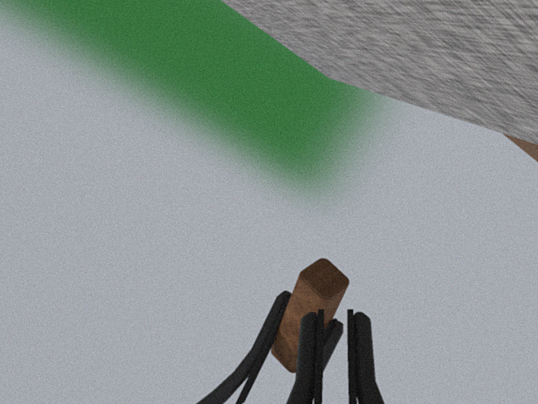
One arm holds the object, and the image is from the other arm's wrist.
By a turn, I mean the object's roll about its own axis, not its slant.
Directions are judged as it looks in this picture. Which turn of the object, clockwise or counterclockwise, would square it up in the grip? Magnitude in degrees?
12° counterclockwise
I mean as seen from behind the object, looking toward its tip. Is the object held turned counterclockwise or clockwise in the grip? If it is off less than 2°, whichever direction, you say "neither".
Counterclockwise
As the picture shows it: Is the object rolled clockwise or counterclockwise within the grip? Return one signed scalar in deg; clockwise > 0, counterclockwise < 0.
12
